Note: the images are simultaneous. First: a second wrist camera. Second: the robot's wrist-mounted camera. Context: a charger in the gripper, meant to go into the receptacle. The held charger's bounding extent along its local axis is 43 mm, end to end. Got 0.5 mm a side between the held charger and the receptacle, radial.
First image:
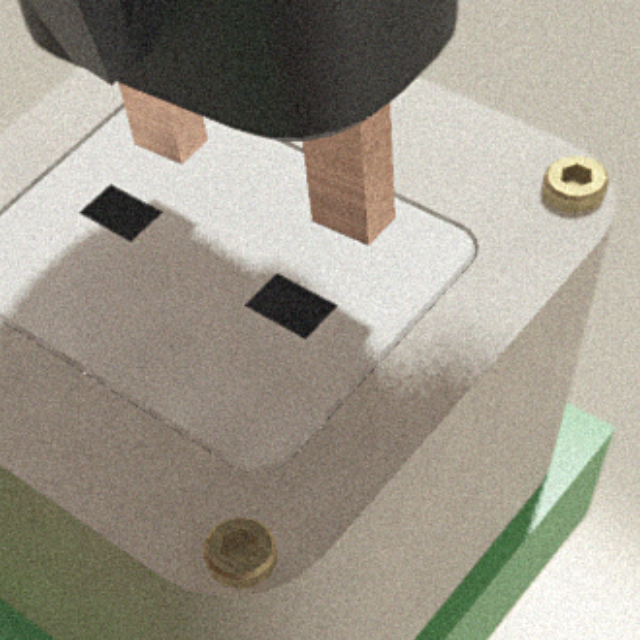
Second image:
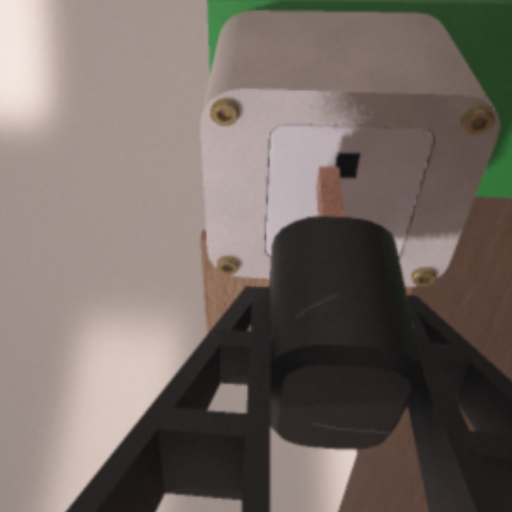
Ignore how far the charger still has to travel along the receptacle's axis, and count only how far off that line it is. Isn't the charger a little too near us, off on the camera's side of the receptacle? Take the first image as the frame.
No
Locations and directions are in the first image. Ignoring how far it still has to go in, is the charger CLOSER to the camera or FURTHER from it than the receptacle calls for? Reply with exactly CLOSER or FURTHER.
FURTHER
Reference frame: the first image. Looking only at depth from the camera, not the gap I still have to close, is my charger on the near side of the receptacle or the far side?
It's on the far side.
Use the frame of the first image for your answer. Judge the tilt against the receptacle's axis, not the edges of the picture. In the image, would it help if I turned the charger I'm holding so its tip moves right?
No
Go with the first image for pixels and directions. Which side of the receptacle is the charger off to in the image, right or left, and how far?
Right, 6 mm
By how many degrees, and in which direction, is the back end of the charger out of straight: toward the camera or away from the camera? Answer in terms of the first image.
3°, away from the camera
